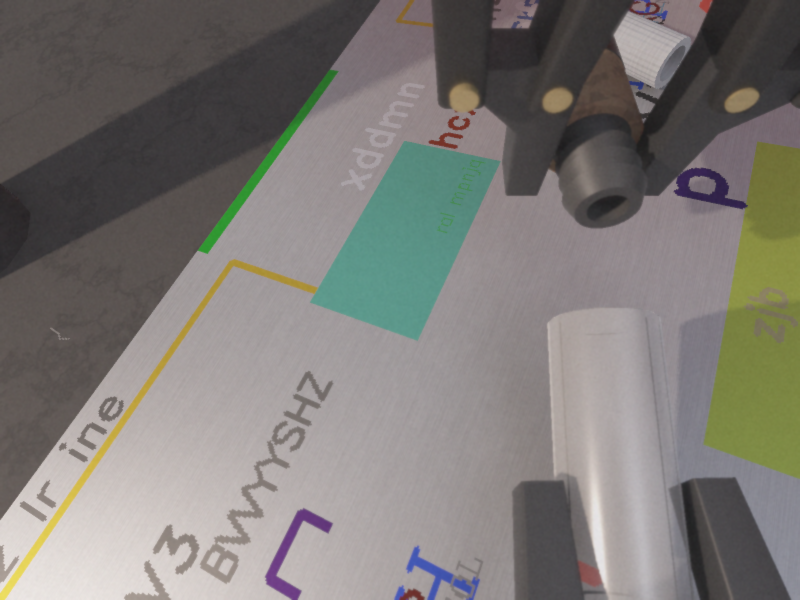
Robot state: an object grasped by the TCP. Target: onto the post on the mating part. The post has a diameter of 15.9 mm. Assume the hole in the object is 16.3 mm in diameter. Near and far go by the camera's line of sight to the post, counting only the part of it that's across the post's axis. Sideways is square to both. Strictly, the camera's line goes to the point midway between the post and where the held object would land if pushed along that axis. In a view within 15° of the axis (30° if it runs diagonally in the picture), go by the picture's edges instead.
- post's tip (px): [607, 208]
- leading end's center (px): [601, 322]
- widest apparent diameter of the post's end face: 70 px
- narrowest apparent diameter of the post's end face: 38 px
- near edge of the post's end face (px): [604, 189]
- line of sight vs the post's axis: 54°
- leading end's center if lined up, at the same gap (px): [628, 287]
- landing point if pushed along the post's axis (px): [585, 250]

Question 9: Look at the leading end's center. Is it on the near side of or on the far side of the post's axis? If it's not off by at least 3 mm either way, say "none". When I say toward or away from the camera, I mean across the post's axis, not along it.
far side

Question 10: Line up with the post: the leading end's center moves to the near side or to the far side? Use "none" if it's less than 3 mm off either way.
near side

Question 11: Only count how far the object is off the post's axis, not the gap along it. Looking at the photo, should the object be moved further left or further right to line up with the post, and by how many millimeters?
Further right, 6 mm

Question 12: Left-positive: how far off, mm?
6 mm

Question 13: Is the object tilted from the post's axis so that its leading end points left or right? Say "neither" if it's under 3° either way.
right

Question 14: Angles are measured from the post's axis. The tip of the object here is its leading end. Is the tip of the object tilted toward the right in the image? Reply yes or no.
yes

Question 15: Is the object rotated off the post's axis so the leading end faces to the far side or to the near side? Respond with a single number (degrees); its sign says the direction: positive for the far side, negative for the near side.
-8
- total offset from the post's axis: 14 mm
